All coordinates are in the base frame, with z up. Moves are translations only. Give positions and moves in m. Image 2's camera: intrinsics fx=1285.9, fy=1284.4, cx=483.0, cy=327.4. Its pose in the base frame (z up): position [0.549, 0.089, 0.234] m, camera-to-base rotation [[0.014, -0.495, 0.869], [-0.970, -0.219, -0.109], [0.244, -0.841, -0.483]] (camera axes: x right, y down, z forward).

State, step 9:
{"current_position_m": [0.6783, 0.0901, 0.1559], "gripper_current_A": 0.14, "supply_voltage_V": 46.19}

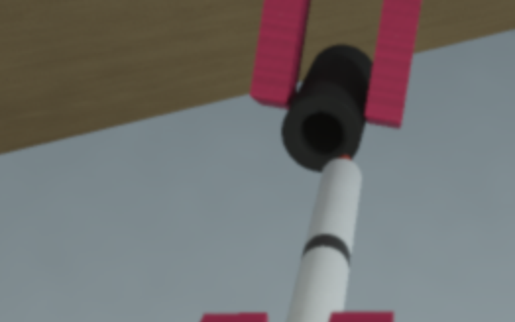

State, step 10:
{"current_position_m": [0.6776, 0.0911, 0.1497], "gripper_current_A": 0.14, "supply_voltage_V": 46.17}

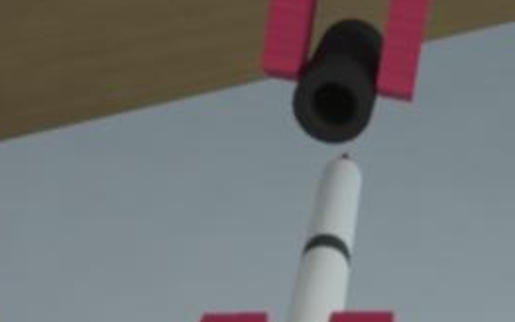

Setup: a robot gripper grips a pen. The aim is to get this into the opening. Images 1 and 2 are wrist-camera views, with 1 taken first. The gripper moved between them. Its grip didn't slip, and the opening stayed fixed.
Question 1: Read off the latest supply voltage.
46.17 V
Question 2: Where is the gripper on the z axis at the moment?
0.1497 m
